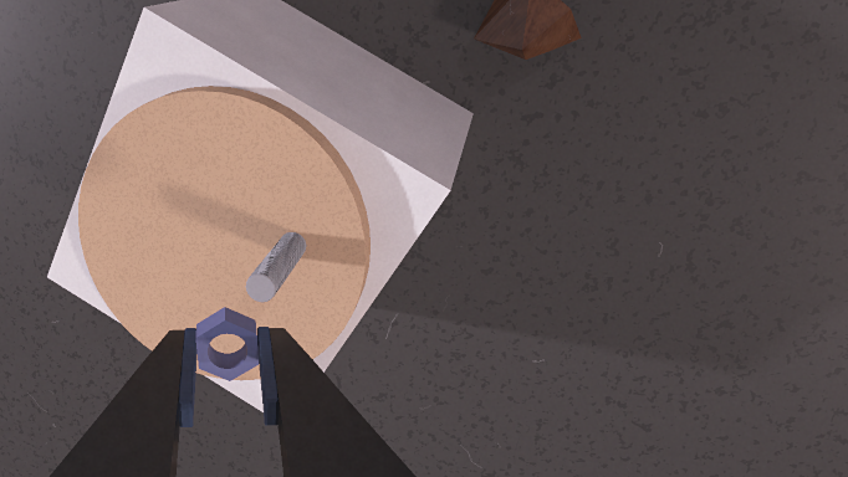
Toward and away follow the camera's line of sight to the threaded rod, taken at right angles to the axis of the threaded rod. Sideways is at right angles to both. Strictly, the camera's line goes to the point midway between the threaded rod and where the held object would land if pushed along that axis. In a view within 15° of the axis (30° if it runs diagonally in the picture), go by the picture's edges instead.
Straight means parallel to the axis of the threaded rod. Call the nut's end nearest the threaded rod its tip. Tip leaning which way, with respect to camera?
Away from the camera.

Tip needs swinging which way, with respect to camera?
Toward the camera.

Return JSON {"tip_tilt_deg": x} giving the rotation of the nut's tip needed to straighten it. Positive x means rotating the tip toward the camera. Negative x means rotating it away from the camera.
{"tip_tilt_deg": 12}

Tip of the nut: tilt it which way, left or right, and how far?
17° to the right
